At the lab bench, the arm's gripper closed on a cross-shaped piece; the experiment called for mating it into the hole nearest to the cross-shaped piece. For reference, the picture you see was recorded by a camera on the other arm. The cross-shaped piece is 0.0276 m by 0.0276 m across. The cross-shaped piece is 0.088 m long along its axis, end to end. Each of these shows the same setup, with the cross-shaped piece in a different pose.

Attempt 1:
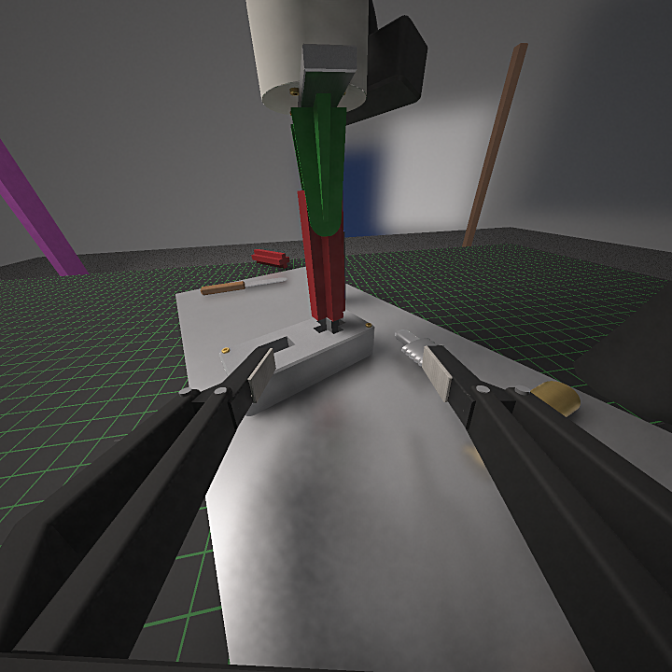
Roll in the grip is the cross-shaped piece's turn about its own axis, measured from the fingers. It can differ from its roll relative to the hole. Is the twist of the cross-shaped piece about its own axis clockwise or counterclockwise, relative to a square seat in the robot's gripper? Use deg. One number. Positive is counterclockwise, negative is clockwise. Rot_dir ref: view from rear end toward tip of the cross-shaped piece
+26
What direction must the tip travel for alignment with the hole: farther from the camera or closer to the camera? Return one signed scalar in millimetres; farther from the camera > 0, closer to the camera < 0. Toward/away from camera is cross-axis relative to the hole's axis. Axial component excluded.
0
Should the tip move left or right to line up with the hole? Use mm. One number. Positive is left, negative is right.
0
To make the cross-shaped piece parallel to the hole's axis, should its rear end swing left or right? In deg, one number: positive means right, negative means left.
0
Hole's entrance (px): (329,325)
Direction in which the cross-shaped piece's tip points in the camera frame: [0.04, 0.83, 0.55]

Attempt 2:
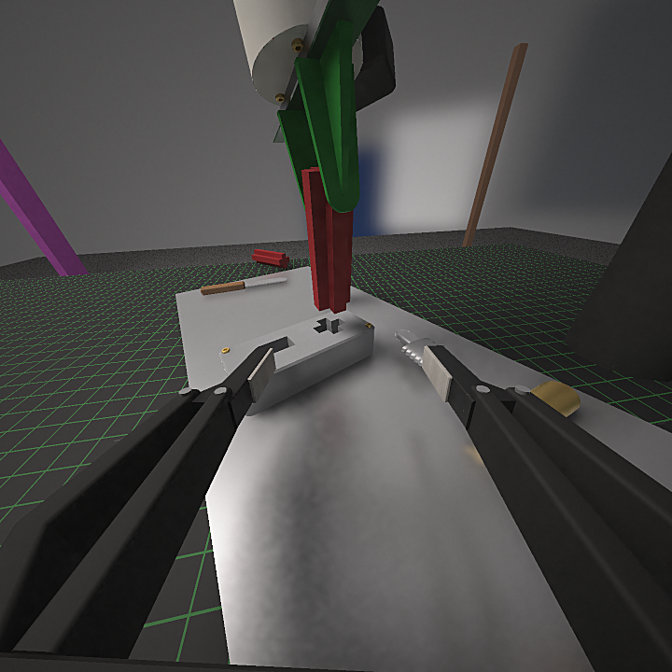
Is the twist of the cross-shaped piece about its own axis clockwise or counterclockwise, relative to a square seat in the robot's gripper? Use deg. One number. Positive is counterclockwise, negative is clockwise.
-1
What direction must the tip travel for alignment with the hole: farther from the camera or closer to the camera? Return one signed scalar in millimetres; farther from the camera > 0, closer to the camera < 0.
+2
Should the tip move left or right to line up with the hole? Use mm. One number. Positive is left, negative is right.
+3
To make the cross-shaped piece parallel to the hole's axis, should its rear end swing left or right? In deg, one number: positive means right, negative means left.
-1
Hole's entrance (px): (329,325)
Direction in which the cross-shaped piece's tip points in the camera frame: [0.01, 0.74, 0.68]
